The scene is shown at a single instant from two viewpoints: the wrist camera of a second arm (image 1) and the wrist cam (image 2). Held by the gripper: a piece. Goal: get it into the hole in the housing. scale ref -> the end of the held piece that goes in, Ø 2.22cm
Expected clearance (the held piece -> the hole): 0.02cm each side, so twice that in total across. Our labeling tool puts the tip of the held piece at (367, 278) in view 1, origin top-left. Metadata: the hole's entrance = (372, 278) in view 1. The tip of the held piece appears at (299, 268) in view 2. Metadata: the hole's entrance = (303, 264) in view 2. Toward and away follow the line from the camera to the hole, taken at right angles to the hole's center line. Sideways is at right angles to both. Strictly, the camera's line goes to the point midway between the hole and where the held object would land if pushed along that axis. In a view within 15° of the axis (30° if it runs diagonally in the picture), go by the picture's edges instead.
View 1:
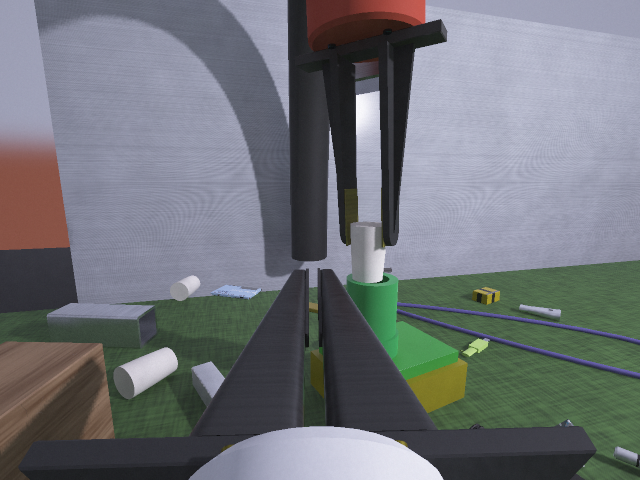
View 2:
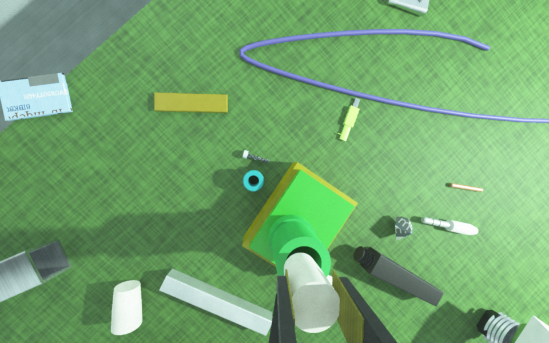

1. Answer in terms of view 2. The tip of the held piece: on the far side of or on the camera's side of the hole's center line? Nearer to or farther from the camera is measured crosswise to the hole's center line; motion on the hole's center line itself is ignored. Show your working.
View 2: leading end at (299, 268), hole at (303, 264)
View 1: leading end at (367, 278), hole at (372, 278)
Let g be the gap along the axis, d the offset away from view 2's camera, and s the offset to the right in view 2
s ≈ -3.3 mm
In view 2 it looks 1.2 mm out along the axis: 0.46 g + 0.89 d + 0.02 s = 1.2
In view 1 it looks -0.2 mm out along the axis: 0.96 g - 0.29 d + 0.02 s = -0.2
Solving: g = 0.3 mm, d = 1.3 mm
Final answer: far side
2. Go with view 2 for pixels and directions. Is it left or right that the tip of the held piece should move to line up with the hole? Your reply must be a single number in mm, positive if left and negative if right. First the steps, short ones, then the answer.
Leading end at (299, 268), hole at (303, 264)
Gap along the axis ≈ 0.3 mm
Pushed straight in, it lands at (299, 268)
Its miss has a component of 5.3 px left
Scale that way ≈ 1.64 px/mm
Offset = 5.3 / 1.64 = 3.2 mm
Final answer: -3.2
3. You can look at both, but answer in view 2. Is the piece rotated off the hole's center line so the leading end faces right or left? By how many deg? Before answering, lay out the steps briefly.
Leading end at (299, 268)
30 mm back along its center line: (311, 299)
If it were straight, that would be at (312, 298)
The difference has a component of 0.4 px left
At about 2.12 px/mm, that's 0.4 / 2.12 = 0.2 mm
Its tail end leans asin(0.2 / 30) = 0° that way
Final answer: 0 degrees
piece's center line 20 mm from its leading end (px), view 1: (368, 248)
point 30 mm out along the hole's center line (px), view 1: (373, 233)
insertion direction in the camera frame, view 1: [-0.01, 0.98, 0.21]
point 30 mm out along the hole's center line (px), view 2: (317, 292)
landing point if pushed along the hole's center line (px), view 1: (367, 278)
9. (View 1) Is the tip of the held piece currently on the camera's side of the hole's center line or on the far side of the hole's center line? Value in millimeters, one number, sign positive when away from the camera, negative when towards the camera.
-1.5
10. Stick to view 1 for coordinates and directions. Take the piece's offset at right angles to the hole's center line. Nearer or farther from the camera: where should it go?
farther
